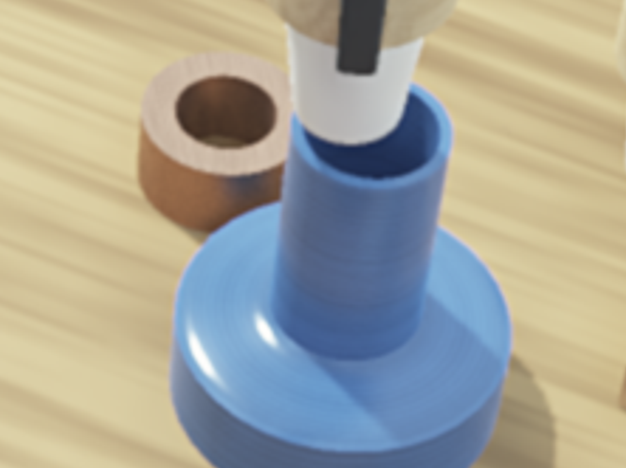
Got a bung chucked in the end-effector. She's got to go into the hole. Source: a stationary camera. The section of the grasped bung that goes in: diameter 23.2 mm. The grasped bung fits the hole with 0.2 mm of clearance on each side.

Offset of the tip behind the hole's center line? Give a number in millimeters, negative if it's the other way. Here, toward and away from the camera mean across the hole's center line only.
-2.5

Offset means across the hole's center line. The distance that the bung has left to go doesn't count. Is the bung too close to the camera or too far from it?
Too close

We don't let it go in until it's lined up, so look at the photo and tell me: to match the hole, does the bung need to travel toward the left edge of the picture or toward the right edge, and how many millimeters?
Toward the right edge, 4.7 mm

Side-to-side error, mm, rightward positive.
-4.7 mm

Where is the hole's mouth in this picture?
(371, 129)

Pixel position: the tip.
(347, 102)

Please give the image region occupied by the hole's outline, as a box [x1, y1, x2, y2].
[302, 79, 441, 179]

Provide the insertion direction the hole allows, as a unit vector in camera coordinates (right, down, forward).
[-0.06, 0.59, 0.80]

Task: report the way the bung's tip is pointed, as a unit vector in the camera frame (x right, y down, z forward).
[-0.03, 0.57, 0.82]

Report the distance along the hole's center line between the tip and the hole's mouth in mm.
7.8 mm

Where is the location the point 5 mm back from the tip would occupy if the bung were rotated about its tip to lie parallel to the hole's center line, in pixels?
(350, 81)

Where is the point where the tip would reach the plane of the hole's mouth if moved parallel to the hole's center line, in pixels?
(342, 135)

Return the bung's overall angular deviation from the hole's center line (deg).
2.3 degrees
